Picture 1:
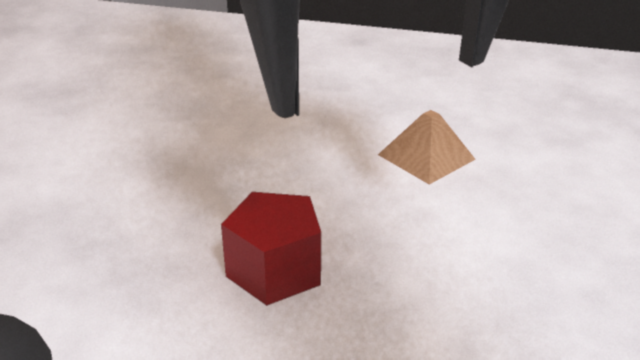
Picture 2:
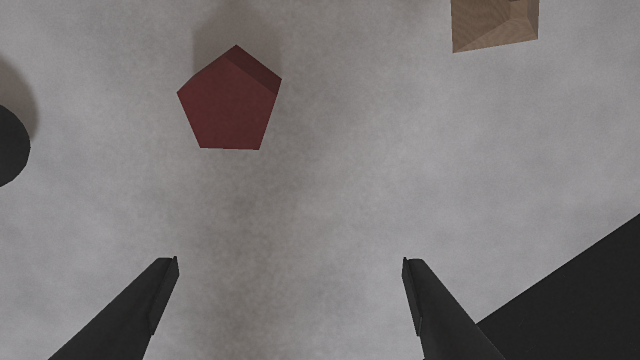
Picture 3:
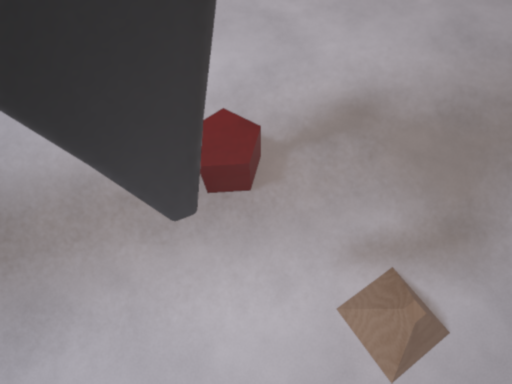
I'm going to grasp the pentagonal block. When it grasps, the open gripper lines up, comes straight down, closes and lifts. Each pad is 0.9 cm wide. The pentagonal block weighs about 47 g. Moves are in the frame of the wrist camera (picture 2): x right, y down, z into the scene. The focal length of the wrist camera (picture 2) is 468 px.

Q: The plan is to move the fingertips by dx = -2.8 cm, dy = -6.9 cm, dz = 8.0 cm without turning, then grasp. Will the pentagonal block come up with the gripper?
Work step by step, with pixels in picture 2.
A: Open fingertips: [172, 112] and [325, 113]
Their height above the table: 0.9 cm
Way in: clear.
The fingers overlap it by 2.5 cm from their tips.
Width at the pads: 3.8 cm
Once gripped, the pads press on it about 20° from head-on.
Weight: about 47 g
Center of mass: [233, 100], 0.9 cm horizontally from the middle of where it's gripped
The pads can hold that.
Answer: Yes.

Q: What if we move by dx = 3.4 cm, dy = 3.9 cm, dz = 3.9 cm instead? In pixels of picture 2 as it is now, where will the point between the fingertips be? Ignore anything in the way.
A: [369, 335]

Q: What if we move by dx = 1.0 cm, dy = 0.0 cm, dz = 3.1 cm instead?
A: [317, 253]
